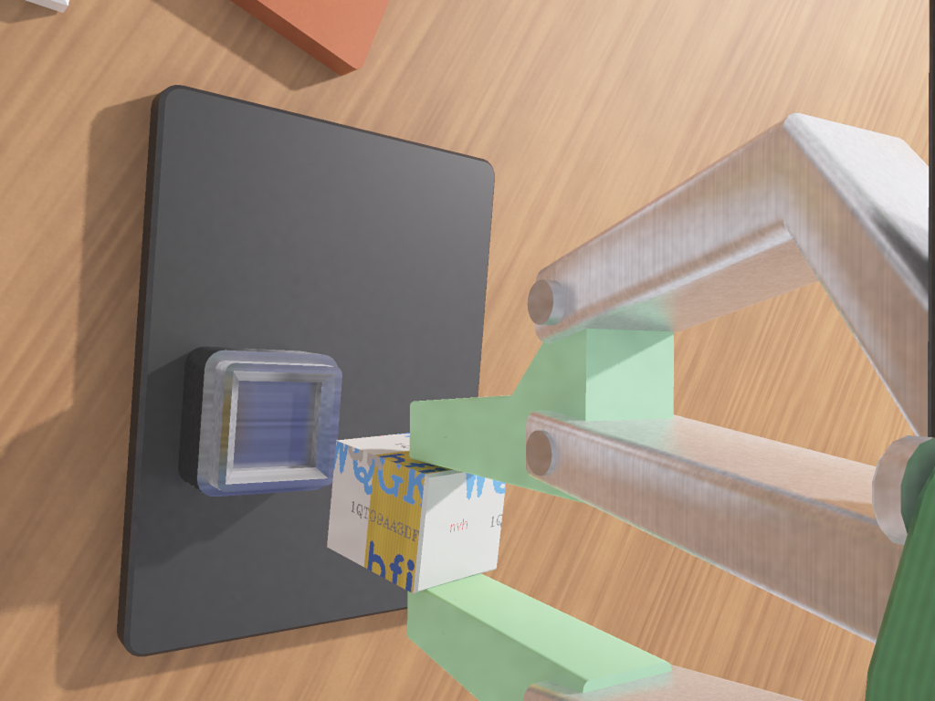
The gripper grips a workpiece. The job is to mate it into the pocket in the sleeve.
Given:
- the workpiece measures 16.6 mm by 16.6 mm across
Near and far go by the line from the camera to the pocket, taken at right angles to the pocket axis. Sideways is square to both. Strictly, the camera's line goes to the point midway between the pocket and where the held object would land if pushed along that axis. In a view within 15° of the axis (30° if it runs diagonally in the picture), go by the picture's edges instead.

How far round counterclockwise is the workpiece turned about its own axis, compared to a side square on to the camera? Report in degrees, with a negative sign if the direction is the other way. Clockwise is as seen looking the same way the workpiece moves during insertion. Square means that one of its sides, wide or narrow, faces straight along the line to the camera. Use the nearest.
24
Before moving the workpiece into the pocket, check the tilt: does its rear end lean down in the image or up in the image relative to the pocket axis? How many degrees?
Down, 1 degree
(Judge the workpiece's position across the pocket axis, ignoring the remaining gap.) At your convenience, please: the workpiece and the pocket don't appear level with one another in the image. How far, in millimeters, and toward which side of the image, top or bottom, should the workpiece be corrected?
Toward the top, 4.2 mm
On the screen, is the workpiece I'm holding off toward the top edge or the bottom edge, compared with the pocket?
bottom
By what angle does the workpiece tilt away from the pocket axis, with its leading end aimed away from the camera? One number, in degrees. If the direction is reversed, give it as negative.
-10
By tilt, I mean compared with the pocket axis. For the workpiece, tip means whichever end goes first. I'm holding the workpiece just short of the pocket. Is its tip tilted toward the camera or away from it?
Toward the camera.
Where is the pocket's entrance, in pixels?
(282, 426)
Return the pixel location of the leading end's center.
(372, 486)
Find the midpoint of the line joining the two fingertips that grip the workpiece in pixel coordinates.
(444, 516)
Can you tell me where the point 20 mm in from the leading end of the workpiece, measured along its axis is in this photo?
(461, 523)
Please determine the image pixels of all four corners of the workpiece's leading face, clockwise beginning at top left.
(336, 442), (414, 434), (405, 526), (327, 542)
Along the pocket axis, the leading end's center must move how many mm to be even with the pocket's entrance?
35.1 mm
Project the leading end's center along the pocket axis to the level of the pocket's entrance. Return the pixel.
(281, 449)
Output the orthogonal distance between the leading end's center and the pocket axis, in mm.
4.4 mm
